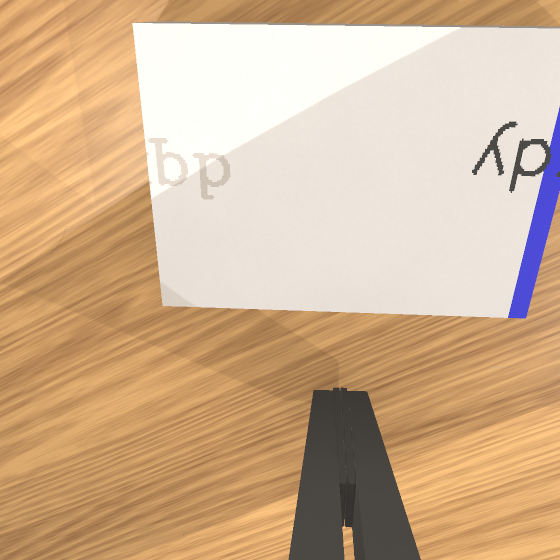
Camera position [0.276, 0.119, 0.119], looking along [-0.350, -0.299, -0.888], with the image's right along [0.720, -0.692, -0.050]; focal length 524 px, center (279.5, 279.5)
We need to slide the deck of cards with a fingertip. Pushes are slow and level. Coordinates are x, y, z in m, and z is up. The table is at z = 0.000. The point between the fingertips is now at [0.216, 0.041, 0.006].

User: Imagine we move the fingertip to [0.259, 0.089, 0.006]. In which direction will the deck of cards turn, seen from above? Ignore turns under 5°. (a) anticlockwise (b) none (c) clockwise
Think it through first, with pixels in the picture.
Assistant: The push goes from [338, 407] to [345, 177].
In the picture, it goes mostly up.
The center of mass is at [348, 175].
The push's line passes through the center of mass.
Pushing up, through the center of mass, slides it with almost no turn.
Answer: b

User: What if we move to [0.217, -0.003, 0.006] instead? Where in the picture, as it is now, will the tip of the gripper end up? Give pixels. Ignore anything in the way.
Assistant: [440, 491]

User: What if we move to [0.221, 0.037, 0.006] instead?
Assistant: [362, 406]
